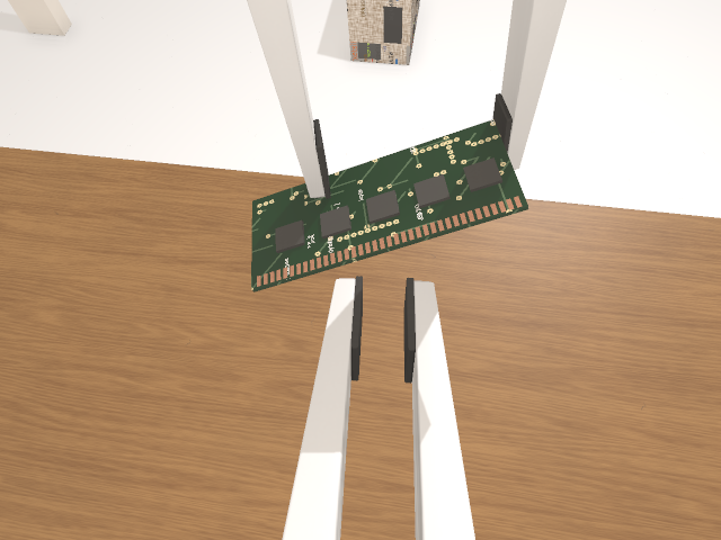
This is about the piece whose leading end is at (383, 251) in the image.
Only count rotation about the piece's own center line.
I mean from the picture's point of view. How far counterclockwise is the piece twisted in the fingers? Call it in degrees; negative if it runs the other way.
14
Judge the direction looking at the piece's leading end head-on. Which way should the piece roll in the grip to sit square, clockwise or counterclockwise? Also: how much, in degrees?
14° clockwise
